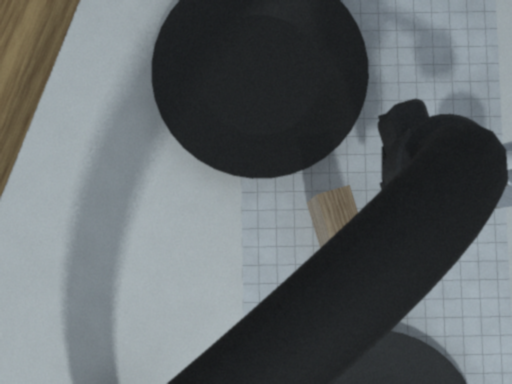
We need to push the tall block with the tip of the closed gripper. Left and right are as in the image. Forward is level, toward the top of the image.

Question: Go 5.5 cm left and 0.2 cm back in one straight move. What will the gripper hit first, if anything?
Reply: The tall block
